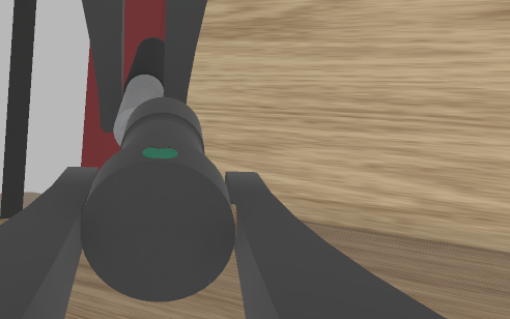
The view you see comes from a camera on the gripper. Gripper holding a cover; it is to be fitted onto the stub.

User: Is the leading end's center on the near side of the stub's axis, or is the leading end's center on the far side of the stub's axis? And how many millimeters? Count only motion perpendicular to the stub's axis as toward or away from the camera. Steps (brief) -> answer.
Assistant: Leading end at (163,134), stub at (137,132)
Gap along the axis ≈ 1.3 mm
Pushed straight on, it lands at (163,132)
Its miss has a component of 3.3 px to the near side
Scale that way ≈ 3.46 px/mm
Offset = 3.3 / 3.46 = 1.0 mm
Final answer: 1.0 mm to the near side

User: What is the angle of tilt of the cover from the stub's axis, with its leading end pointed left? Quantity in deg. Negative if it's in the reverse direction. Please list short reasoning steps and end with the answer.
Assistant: Leading end at (163,134)
50 mm back along its center line: (159,203)
If it were straight, that would be at (159,205)
The difference has a component of 0.5 px left
At about 5.05 px/mm, that's 0.5 / 5.05 = 0.1 mm
Its back end leans asin(0.1 / 50) = 0° that way
Final answer: 0
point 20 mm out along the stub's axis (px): (132,155)
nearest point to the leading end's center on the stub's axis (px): (136,134)
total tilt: 1°
